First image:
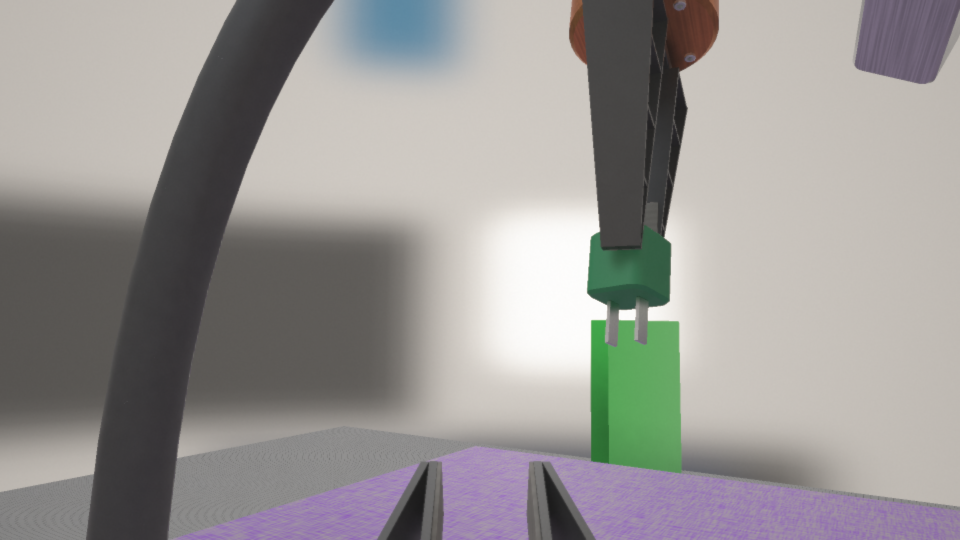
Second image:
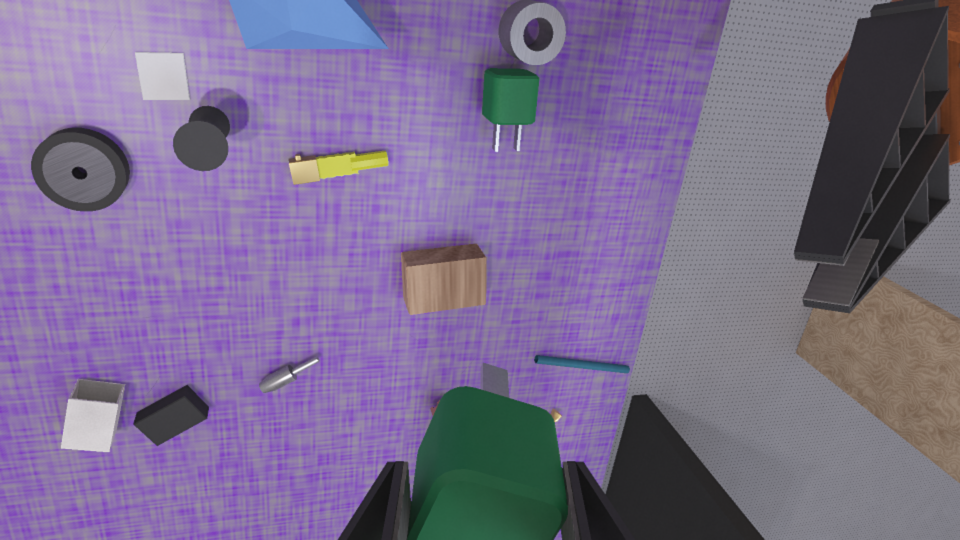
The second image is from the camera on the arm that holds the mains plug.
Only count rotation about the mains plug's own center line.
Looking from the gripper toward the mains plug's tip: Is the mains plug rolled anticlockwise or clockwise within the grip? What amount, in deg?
Clockwise, 21°
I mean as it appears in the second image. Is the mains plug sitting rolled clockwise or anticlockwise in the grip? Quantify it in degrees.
Clockwise, 21°
